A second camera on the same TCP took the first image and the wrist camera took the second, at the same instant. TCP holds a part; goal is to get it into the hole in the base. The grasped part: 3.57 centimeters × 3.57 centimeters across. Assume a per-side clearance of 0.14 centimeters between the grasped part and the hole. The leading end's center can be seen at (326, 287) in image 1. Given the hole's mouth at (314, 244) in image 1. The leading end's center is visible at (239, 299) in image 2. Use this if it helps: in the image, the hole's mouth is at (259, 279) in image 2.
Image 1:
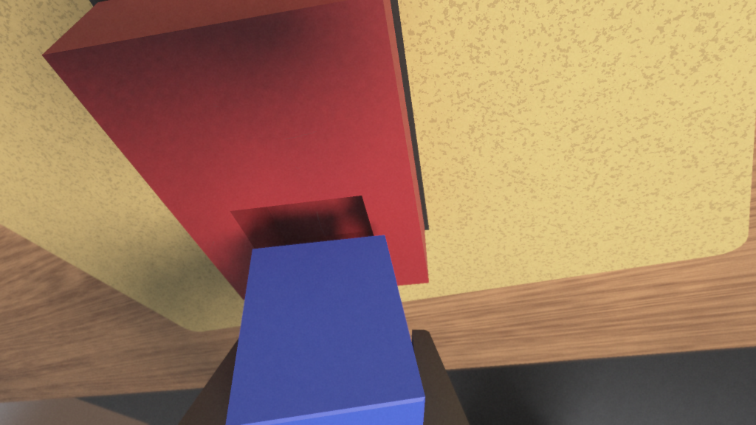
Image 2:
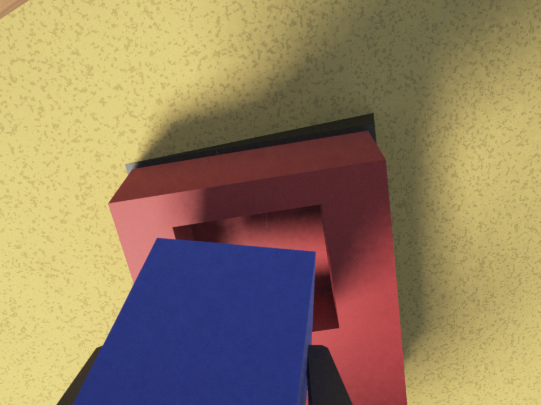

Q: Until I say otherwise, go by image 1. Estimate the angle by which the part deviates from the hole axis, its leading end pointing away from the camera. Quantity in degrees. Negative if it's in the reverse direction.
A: 14
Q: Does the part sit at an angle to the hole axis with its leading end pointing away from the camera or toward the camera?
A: away
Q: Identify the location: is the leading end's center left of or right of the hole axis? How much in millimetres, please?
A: right, 5.0 mm
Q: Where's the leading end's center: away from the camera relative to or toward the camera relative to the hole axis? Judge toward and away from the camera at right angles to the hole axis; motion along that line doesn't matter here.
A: away
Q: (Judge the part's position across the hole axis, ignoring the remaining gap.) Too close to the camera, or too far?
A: Too far.
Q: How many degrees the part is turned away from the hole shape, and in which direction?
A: 10° clockwise
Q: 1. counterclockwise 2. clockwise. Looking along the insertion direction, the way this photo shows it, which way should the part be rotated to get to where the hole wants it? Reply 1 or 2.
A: 1
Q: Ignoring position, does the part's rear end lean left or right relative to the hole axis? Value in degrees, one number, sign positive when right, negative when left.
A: 6
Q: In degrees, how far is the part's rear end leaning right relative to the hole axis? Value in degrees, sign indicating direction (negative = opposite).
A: 6
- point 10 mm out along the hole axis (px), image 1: (310, 271)
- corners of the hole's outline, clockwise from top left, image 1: (229, 211), (361, 195), (384, 272), (277, 282)
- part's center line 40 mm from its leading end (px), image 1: (333, 416)
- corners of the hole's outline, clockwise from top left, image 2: (172, 227), (321, 204), (339, 328), (204, 346)
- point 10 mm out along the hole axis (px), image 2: (258, 301)
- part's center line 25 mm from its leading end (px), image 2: (215, 389)
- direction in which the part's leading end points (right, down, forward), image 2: [0.15, -0.59, 0.80]
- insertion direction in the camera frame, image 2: [0.00, -0.40, 0.92]
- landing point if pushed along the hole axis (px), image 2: (242, 270)
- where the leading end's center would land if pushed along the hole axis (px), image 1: (329, 250)
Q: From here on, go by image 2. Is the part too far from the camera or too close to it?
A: Too close to the camera, by 2.7 mm.
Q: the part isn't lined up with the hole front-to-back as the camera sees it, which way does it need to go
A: back, away from the camera
